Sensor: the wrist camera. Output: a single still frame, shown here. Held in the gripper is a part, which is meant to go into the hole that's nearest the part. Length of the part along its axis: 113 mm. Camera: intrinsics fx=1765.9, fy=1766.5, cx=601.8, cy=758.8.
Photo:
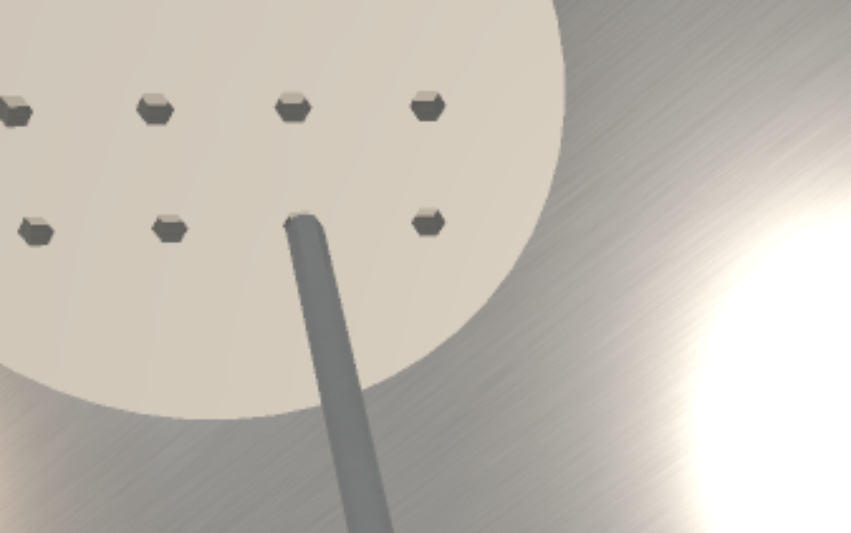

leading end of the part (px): (304, 228)
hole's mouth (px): (293, 107)
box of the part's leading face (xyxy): [286, 213, 322, 242]
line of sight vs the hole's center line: 27 degrees
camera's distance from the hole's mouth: 21.5 cm
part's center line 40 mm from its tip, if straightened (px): (326, 477)
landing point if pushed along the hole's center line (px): (292, 86)
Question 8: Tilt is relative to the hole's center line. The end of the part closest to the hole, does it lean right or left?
It leans left.
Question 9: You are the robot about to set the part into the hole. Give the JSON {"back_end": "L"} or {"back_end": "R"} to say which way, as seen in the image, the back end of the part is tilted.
{"back_end": "R"}
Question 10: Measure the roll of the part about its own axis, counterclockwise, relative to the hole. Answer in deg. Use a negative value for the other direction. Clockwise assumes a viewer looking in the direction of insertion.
0
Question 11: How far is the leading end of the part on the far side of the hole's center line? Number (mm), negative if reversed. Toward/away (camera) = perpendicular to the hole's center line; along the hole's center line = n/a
-2.4
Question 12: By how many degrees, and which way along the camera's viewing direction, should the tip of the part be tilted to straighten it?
3° away from the camera
